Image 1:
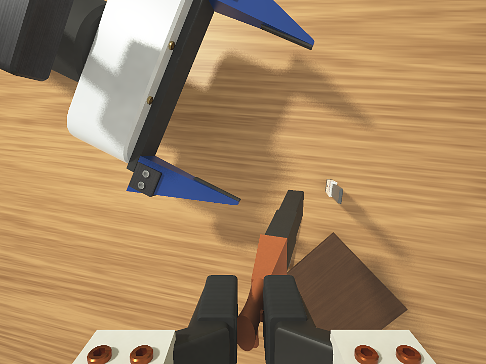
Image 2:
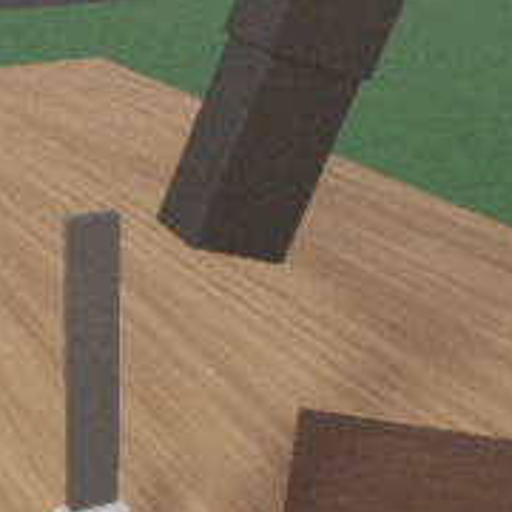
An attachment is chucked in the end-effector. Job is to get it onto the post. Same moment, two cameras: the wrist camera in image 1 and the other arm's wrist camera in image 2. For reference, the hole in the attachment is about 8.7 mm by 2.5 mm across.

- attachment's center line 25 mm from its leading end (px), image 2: (296, 53)
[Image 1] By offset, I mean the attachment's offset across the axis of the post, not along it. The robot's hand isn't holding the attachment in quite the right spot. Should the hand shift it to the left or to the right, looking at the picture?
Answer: It should shift it to the right.
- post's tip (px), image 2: (92, 213)
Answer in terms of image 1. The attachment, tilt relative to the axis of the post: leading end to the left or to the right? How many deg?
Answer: right, 7°
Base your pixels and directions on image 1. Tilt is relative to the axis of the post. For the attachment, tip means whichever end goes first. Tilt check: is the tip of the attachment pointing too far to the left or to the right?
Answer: right
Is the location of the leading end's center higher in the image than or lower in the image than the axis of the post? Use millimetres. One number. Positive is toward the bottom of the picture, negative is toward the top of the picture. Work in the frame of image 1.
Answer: 3.7
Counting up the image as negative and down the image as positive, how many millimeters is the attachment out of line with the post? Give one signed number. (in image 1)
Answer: +3.7 mm
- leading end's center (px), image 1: (295, 202)
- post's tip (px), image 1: (340, 196)
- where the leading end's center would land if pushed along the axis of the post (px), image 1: (295, 202)
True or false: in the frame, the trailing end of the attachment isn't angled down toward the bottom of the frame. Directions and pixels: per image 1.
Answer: False
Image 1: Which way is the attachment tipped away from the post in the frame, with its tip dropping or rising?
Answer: rising
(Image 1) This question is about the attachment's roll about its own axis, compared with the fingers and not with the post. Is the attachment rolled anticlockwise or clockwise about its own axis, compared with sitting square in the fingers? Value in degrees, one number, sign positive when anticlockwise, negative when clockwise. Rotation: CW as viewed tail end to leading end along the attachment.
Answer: 3
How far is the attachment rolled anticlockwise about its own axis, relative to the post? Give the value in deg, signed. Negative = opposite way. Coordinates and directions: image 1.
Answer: 3
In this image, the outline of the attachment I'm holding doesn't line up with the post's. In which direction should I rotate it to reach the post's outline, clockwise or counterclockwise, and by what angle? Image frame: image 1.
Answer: Clockwise, 3°.
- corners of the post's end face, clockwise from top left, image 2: (67, 215), (113, 208), (116, 210), (70, 217)
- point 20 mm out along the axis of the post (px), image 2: (92, 75)
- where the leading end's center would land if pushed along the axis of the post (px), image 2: (217, 264)
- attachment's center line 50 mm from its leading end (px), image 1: (274, 257)
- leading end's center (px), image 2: (218, 242)
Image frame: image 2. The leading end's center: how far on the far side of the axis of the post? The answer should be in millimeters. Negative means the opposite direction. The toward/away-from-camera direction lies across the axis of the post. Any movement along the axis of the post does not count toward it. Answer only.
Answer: -17.3
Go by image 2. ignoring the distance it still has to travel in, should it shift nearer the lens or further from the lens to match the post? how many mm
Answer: further from the lens, 17.3 mm
